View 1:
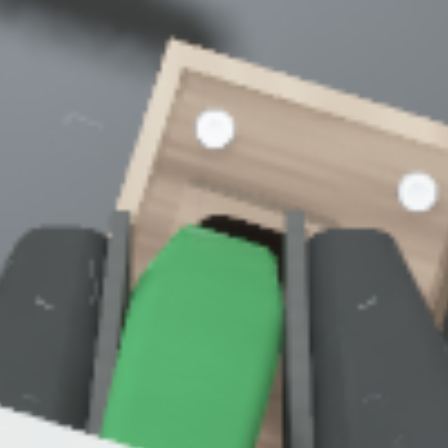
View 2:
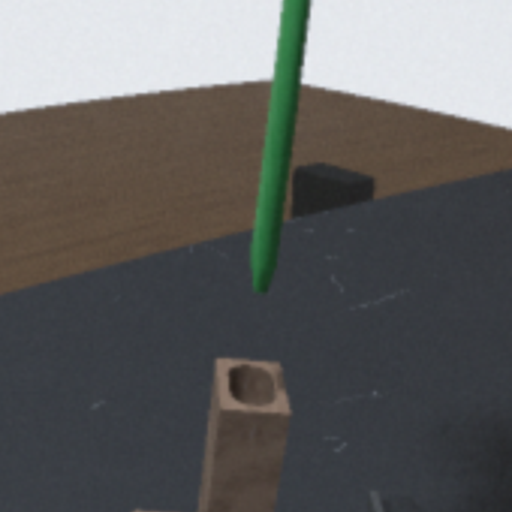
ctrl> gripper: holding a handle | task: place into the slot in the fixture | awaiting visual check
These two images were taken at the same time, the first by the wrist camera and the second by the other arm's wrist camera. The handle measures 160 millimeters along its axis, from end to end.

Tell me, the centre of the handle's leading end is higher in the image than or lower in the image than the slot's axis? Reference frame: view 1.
higher
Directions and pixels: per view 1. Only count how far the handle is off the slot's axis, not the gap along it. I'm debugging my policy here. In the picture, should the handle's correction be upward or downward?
Downward
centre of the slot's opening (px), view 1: (251, 260)
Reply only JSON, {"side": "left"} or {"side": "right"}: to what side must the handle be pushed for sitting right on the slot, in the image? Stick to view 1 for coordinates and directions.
{"side": "right"}
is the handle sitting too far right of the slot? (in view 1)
no
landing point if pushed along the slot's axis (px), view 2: (245, 392)
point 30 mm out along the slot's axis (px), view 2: (279, 179)
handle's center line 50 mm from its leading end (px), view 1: (213, 296)
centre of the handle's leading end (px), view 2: (259, 286)
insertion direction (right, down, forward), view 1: [-0.03, 0.11, 0.99]
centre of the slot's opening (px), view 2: (251, 384)
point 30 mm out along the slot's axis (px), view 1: (252, 284)
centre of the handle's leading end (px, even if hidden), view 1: (225, 250)
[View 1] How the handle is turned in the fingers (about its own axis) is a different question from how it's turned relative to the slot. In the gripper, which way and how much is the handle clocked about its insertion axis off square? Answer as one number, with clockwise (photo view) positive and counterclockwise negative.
17°
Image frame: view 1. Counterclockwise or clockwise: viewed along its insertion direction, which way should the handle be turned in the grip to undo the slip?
It should be turned counterclockwise in the grip.
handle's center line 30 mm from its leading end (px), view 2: (289, 59)
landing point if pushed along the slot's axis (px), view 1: (227, 240)
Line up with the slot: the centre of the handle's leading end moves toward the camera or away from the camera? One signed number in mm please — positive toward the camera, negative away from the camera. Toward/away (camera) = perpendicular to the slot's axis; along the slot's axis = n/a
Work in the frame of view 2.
-2.8
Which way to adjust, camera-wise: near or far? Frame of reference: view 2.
Far.
